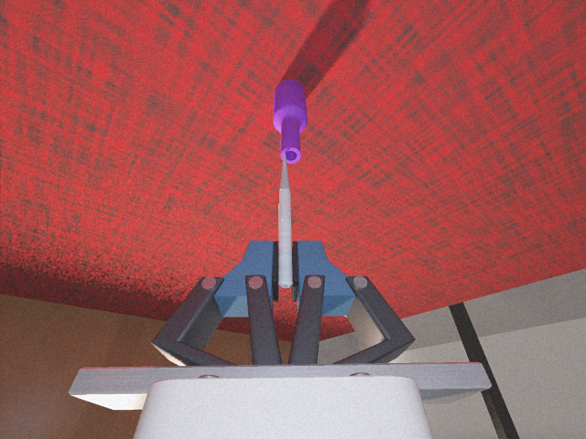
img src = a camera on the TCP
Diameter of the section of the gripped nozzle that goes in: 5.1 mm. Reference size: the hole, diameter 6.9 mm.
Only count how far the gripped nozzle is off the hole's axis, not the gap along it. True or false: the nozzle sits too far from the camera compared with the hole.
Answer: False

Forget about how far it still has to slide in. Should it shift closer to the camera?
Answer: No
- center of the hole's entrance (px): (290,155)
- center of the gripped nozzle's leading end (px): (284,153)
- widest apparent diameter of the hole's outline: 12 px
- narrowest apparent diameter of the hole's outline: 10 px
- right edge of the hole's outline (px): (297,155)
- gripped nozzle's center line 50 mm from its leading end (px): (285,227)
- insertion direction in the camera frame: [-0.02, -0.80, 0.60]
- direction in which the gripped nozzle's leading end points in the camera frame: [-0.02, -0.80, 0.60]
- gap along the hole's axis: 0 mm
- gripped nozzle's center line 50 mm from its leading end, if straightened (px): (284,227)
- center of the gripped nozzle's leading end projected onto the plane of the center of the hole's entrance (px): (284,153)
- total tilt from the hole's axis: 0°
